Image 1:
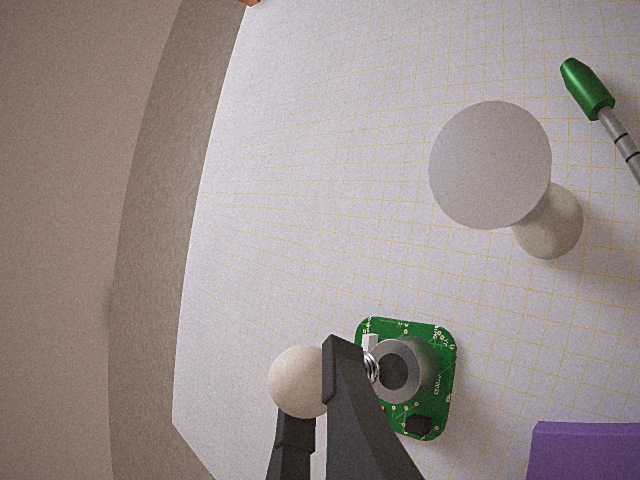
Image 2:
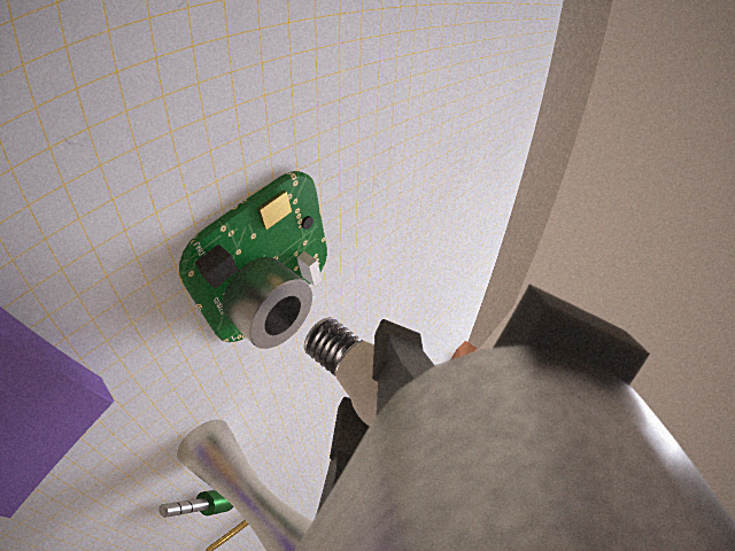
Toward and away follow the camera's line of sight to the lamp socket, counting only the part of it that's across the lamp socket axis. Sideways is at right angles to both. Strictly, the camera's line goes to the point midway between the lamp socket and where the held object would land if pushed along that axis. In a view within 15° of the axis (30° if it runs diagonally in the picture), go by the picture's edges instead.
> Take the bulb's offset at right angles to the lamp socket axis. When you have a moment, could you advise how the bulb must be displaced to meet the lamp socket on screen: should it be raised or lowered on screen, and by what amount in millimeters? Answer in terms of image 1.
Lowered, 4 mm
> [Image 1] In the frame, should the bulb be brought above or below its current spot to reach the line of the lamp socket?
Below
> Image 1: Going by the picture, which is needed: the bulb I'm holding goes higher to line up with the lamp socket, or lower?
lower
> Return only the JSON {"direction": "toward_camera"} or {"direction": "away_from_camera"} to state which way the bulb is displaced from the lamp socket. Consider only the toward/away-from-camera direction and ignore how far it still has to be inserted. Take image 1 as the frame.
{"direction": "away_from_camera"}
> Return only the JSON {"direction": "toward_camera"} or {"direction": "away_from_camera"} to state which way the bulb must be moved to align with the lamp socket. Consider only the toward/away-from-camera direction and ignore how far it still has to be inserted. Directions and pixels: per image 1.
{"direction": "toward_camera"}
